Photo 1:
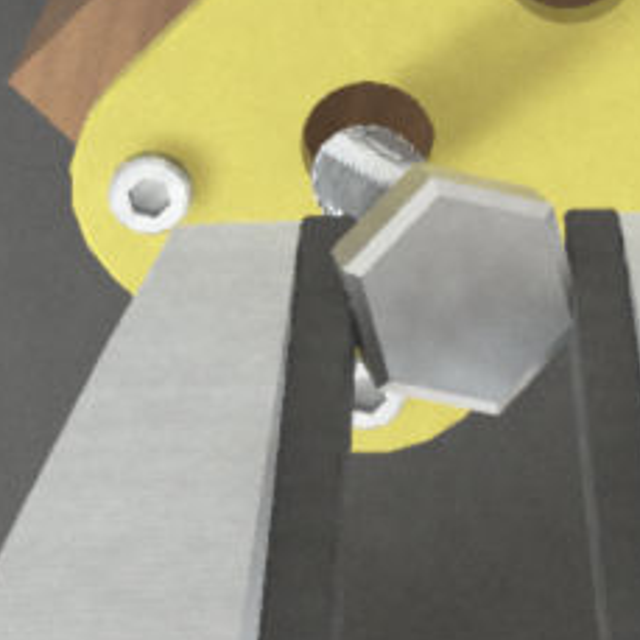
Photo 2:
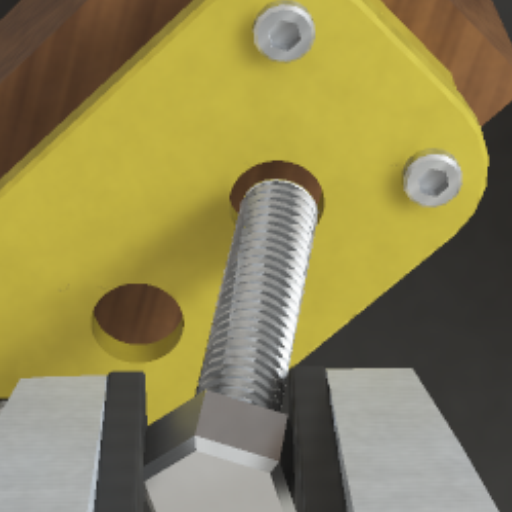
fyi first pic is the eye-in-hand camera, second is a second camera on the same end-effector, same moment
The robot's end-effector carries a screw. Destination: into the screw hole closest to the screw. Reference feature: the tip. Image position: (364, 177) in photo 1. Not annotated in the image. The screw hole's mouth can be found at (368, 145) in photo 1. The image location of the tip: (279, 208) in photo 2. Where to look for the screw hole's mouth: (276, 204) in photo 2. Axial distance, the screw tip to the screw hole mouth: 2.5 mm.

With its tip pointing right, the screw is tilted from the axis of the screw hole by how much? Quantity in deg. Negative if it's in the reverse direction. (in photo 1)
-9

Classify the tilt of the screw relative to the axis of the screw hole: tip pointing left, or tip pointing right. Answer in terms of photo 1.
Left

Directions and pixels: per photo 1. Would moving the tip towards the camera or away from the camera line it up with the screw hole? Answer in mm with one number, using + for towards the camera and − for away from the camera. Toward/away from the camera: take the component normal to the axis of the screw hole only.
0.9

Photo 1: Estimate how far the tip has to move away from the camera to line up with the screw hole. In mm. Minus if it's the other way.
-0.9

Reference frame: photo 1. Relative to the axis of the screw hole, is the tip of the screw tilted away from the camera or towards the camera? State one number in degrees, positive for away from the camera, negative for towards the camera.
12

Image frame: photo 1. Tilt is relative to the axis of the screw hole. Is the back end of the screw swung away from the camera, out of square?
No

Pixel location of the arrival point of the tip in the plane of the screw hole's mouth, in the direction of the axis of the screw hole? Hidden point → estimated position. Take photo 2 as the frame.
(278, 193)

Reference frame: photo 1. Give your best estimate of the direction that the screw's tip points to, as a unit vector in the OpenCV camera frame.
[-0.21, -0.10, 0.97]

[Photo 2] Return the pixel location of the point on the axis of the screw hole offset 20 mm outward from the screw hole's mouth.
(289, 339)

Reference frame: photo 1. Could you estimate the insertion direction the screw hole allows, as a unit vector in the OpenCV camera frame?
[-0.03, -0.30, 0.95]

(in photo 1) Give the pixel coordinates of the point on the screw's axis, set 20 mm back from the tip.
(427, 251)

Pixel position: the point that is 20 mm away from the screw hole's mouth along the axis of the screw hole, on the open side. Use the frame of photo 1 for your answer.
(357, 294)

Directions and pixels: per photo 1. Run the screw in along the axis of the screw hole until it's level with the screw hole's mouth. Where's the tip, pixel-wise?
(366, 161)

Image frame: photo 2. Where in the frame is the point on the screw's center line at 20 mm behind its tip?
(240, 391)

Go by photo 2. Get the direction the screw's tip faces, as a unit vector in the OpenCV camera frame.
[0.14, -0.62, 0.77]

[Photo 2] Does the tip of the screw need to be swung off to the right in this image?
No.

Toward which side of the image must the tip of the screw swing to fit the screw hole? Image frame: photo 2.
Left
